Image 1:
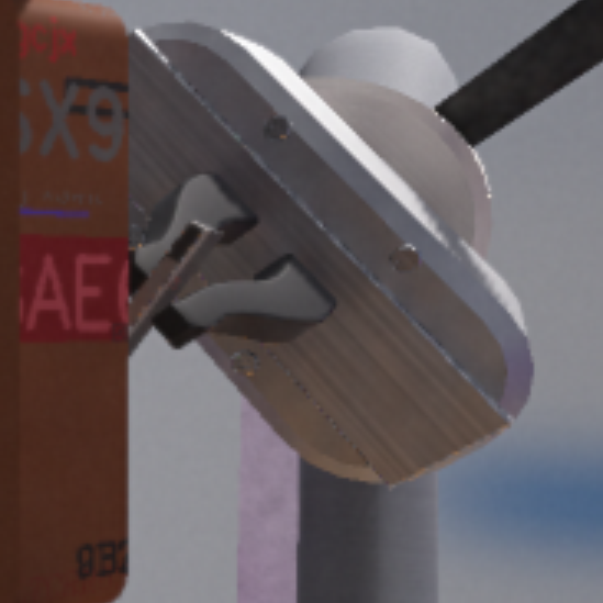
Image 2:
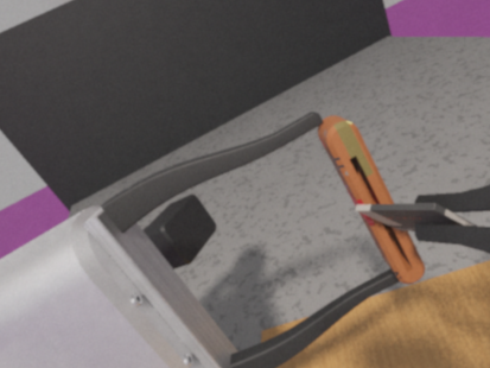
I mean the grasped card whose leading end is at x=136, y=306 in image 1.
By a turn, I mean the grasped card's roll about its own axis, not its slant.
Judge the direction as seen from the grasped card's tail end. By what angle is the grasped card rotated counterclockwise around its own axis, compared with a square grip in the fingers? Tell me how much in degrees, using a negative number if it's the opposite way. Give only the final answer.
-17
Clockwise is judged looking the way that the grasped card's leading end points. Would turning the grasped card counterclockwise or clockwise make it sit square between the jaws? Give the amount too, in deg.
17° counterclockwise
